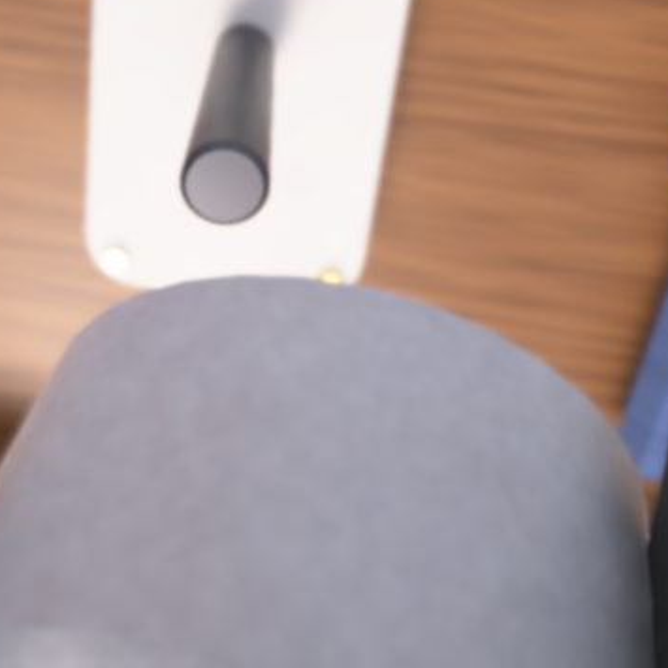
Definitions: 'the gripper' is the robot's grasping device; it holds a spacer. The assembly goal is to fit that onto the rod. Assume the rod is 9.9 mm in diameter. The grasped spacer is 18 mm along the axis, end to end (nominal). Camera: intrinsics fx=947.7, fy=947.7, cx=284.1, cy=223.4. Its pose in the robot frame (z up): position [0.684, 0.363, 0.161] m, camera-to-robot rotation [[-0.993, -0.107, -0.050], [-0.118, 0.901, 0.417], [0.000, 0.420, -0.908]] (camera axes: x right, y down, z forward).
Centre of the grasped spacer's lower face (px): x=330, y=486
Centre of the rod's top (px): x=224, y=186
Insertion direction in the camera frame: [0.00, -0.42, 0.91]
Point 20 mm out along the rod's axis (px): x=211, y=276
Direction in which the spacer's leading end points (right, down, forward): [0.24, -0.65, 0.72]
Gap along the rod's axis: 49 mm
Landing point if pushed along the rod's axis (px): x=309, y=170
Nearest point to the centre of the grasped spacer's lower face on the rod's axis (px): x=175, y=511
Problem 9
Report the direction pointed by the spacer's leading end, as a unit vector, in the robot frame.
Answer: [-0.20, -0.31, -0.93]
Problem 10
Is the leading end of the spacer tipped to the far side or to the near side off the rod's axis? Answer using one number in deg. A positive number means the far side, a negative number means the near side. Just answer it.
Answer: -17.5
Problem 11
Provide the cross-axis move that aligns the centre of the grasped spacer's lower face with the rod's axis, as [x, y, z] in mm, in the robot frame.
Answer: [8.7, 2.9, 0.0]
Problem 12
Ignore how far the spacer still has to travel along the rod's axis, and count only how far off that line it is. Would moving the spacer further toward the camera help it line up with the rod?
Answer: No
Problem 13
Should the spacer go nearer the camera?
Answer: No
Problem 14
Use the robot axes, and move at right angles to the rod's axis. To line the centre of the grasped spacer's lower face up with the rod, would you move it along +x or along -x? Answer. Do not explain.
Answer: +x
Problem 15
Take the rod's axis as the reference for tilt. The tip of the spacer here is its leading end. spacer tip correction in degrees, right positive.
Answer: -13.0
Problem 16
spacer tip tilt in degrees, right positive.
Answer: 13.0
